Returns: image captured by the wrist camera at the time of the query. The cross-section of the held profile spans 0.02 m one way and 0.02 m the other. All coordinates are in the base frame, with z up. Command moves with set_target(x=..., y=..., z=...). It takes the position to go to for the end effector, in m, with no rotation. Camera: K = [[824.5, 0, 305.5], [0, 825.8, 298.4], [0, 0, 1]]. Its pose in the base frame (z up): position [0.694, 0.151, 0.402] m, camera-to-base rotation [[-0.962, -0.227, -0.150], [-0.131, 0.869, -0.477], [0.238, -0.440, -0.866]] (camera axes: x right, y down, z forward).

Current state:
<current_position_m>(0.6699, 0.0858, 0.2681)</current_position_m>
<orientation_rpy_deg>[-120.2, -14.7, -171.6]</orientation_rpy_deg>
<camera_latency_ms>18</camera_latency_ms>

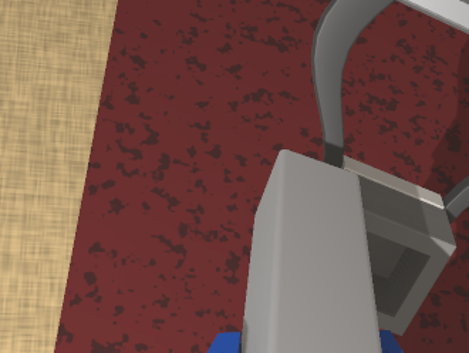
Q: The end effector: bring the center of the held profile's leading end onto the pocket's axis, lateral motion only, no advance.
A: set_target(x=0.6454, y=0.0949, z=0.2517)
